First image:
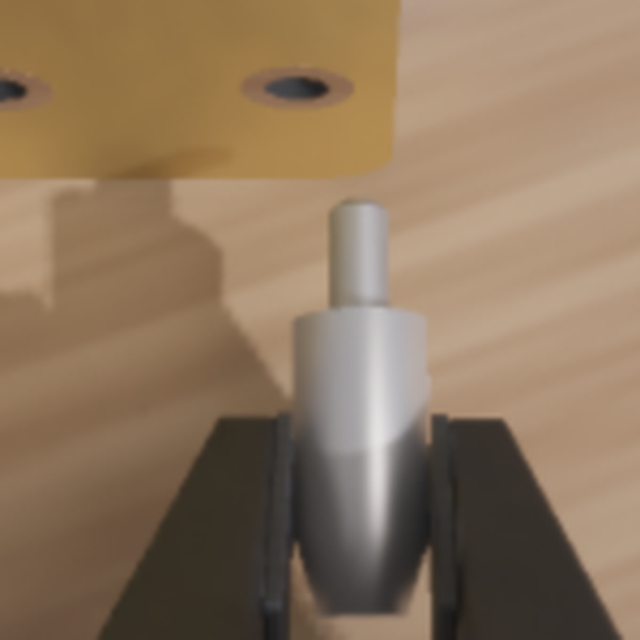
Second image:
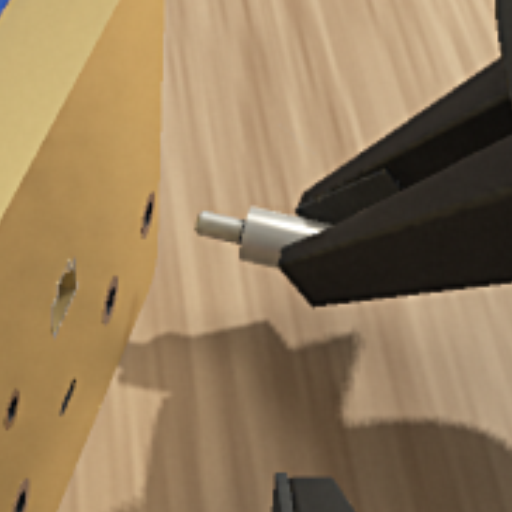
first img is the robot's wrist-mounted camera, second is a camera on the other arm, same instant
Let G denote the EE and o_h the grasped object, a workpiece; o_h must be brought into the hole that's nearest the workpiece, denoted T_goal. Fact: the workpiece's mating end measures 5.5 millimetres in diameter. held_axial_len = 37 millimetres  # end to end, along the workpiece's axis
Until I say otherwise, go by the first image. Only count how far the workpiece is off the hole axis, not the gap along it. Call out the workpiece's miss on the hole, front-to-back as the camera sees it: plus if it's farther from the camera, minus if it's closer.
+4.1 mm

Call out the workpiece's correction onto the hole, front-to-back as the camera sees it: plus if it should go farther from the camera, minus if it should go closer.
-4.1 mm

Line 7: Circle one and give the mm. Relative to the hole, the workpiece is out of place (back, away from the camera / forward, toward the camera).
Back, away from the camera, 4.1 mm

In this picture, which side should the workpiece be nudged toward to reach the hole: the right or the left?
It should be nudged toward the left.

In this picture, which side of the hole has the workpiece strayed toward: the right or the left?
It has strayed toward the right.

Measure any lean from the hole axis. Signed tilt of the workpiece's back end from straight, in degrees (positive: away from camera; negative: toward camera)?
+3°
